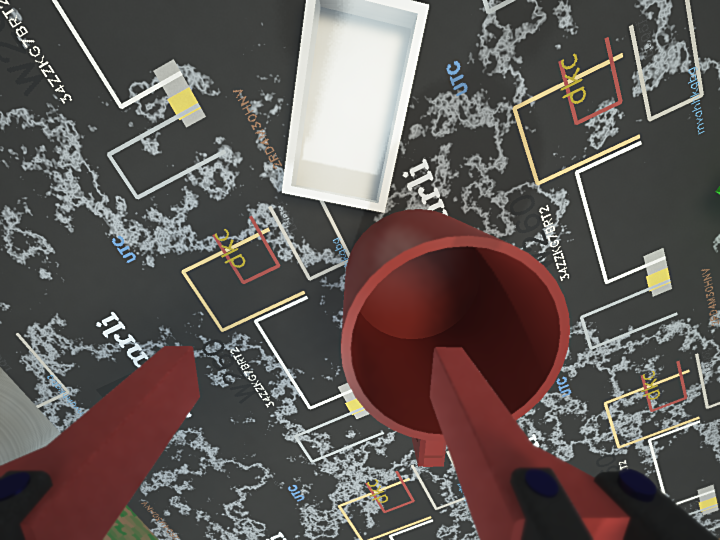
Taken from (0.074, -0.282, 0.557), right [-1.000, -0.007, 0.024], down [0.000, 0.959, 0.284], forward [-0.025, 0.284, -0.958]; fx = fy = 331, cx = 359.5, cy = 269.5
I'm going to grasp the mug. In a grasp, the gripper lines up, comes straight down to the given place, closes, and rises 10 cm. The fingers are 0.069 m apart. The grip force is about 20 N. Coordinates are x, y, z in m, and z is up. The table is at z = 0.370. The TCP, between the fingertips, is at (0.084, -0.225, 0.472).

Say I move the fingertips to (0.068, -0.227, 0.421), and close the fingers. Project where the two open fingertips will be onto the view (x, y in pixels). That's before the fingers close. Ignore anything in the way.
(285, 299) and (441, 300)

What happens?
It's held firmly, and lifts cleanly.

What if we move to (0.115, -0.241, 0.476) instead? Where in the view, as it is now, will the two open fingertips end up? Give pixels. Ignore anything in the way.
(64, 325) and (325, 327)

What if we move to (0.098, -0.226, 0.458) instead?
(173, 343) and (381, 344)

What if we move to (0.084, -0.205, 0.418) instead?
(254, 341) and (401, 342)

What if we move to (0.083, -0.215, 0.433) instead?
(245, 337) and (411, 338)
